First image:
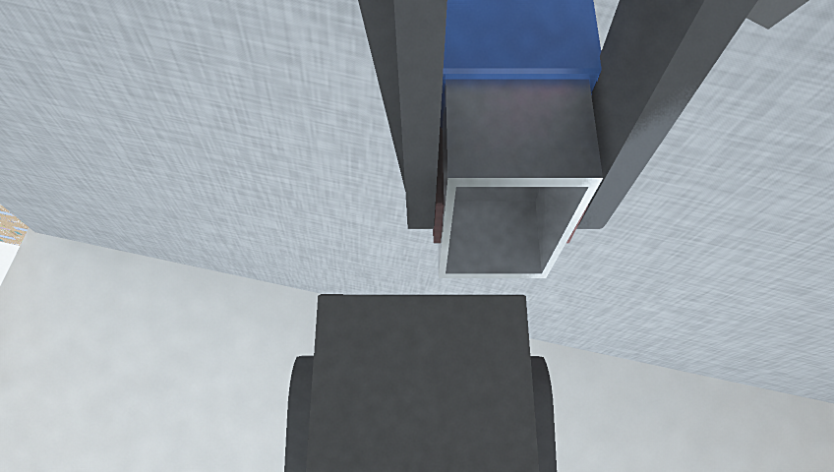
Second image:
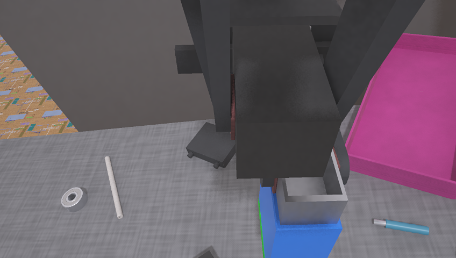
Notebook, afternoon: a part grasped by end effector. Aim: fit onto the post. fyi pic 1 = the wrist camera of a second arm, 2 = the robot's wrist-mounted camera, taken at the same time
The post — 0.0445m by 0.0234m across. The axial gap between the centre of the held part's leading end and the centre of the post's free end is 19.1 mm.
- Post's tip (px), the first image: (505, 237)
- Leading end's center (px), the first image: (420, 338)
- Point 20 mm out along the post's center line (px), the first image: (512, 344)
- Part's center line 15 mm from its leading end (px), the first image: (420, 430)
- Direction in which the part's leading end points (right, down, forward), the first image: [0.00, -0.92, 0.40]
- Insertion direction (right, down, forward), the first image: [0.00, -0.92, 0.40]
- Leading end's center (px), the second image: (271, 123)
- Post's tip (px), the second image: (306, 154)
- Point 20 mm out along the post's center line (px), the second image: (314, 120)
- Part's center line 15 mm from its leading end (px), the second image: (275, 93)
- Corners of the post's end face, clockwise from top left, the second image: (272, 116), (322, 115), (348, 200), (285, 202)
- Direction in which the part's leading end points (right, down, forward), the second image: [0.01, 0.68, 0.74]
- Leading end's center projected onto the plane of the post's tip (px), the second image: (268, 155)
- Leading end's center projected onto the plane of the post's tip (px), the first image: (419, 237)
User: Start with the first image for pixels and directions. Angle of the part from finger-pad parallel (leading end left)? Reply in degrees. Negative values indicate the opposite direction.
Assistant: 0.0
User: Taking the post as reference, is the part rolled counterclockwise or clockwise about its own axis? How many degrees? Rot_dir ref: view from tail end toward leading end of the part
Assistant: 0.3° clockwise
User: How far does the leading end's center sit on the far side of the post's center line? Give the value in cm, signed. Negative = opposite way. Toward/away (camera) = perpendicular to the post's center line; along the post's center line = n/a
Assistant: -0.1
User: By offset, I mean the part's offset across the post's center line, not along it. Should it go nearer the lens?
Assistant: No
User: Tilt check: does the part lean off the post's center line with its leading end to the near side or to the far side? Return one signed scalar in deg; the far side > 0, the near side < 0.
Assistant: 0.0
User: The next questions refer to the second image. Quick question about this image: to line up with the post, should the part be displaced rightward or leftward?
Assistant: It should be displaced rightward.
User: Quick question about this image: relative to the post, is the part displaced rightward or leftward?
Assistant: It's displaced leftward.
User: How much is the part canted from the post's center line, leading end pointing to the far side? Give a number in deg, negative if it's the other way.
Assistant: 0.0
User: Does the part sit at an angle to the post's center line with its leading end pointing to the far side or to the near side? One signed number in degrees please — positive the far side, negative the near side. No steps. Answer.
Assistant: 0.0
